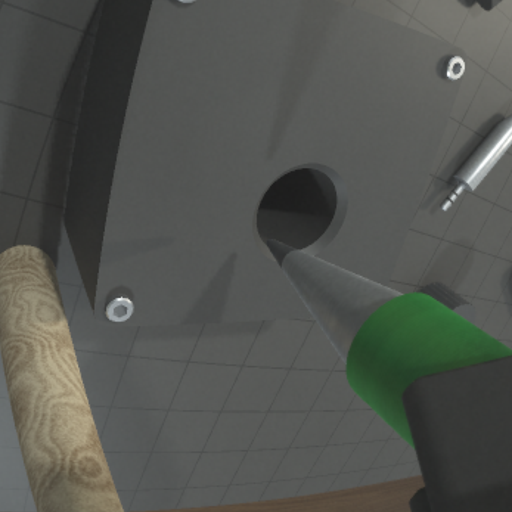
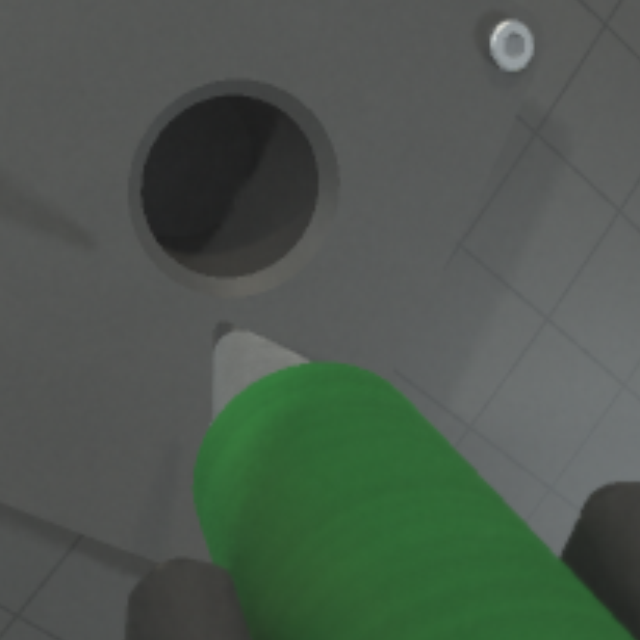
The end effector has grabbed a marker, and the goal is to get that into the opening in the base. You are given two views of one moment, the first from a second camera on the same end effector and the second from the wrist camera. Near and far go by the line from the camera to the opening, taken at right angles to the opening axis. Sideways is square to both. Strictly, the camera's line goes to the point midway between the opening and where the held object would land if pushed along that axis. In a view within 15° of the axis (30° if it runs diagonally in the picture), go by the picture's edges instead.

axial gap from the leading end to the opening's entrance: 11.5 mm
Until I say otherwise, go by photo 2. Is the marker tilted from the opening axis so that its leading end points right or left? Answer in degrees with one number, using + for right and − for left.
+6
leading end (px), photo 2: [222, 328]
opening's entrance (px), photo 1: [302, 214]
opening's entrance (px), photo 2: [236, 189]
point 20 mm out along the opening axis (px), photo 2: [291, 217]
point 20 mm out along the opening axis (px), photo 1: [348, 254]
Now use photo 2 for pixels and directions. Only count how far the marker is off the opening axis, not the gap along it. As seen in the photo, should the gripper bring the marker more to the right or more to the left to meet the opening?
It should bring it more to the right.
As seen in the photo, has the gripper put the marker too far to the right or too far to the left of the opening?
It has put it too far to the left.
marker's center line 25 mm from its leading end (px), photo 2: [266, 399]
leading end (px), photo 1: [270, 242]
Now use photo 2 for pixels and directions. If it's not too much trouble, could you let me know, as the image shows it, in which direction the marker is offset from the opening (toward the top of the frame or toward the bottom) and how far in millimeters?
Toward the bottom of the frame, 13.8 mm
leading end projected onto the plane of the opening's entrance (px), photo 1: [247, 219]
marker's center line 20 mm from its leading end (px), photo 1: [317, 282]
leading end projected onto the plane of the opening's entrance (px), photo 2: [197, 304]
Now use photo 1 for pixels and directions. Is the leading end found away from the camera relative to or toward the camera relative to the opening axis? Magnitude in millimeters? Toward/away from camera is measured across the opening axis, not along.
toward, 11.1 mm
